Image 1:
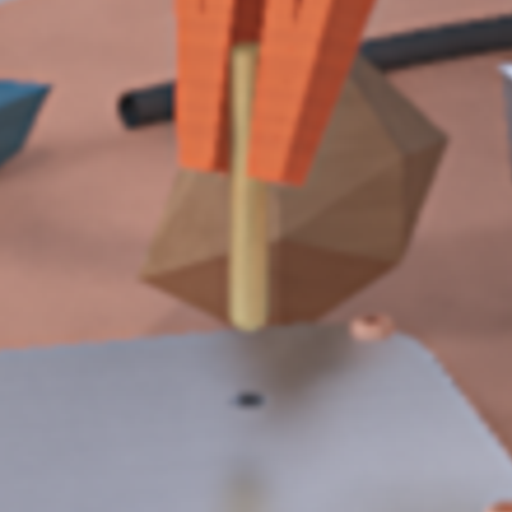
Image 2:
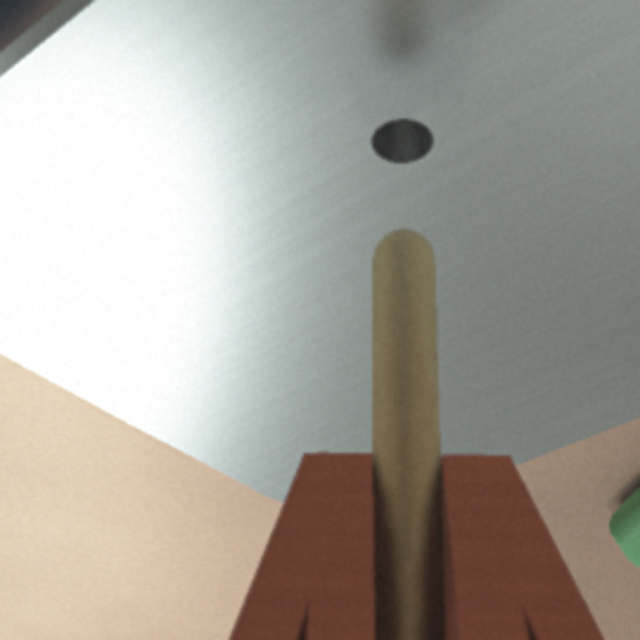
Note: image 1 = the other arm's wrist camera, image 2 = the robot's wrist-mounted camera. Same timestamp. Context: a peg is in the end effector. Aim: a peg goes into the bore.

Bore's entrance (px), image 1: (248, 400)
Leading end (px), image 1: (248, 329)
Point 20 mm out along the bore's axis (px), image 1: (249, 226)
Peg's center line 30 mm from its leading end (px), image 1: (250, 54)
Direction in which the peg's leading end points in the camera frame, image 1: [0.04, 0.87, 0.49]
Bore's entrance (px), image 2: (402, 141)
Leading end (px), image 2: (403, 236)
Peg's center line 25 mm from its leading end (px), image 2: (407, 588)
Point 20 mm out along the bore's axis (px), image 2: (404, 385)
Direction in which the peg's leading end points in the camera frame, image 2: [0.02, -0.86, 0.51]
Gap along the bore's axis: 8 mm
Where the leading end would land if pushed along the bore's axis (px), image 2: (402, 141)
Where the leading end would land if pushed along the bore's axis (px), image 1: (248, 400)
